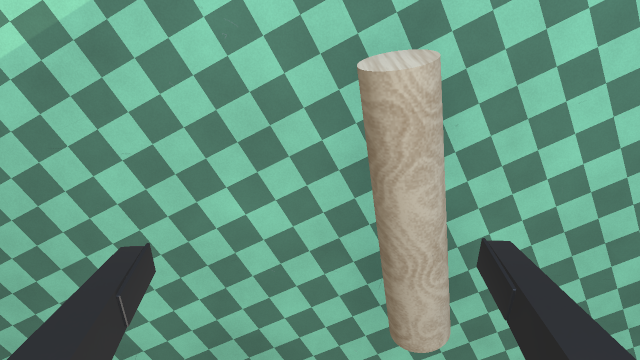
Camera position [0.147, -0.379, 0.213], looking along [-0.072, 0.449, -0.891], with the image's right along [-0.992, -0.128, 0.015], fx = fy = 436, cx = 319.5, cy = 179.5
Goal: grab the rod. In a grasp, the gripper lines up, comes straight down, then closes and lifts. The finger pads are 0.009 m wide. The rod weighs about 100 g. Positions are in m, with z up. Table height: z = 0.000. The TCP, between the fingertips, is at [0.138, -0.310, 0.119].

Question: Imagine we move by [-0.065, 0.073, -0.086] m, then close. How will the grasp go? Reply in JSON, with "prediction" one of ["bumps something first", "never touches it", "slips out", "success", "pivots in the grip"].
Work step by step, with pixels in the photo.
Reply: Open fingertips: [338, 281] and [502, 278]
Their height above the table: 0.033 m
Way in: clear.
The fingers overlap it by 0.003 m from their tips.
They meet a corner or a slope.
That's too steep for friction to hold.
Answer: {"prediction": "slips out"}
